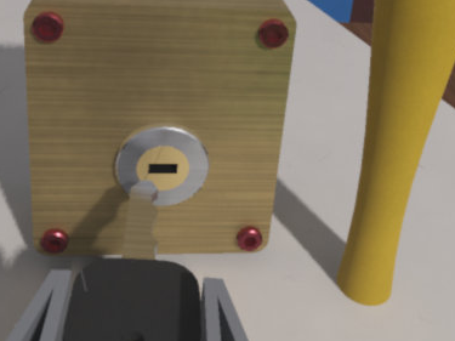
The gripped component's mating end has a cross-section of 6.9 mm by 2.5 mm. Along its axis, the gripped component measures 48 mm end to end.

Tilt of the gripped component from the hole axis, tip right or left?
right

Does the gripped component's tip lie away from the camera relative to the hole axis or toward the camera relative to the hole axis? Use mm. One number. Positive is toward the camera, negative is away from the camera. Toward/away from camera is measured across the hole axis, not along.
0.5

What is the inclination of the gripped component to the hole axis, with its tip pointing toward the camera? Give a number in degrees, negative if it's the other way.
0

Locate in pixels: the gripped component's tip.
(146, 184)

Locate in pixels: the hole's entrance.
(162, 168)

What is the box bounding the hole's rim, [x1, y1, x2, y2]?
[148, 163, 177, 173]

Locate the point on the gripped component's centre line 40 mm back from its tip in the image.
(133, 329)

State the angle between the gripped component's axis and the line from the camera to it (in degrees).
37 deg

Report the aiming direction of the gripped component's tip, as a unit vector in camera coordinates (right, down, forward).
[-0.05, -0.36, 0.93]

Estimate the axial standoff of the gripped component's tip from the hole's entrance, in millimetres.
6.9 mm

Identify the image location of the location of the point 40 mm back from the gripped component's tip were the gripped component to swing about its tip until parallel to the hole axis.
(144, 328)

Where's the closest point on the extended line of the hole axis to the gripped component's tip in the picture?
(163, 186)

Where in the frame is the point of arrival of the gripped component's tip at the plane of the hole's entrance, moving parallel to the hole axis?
(146, 167)
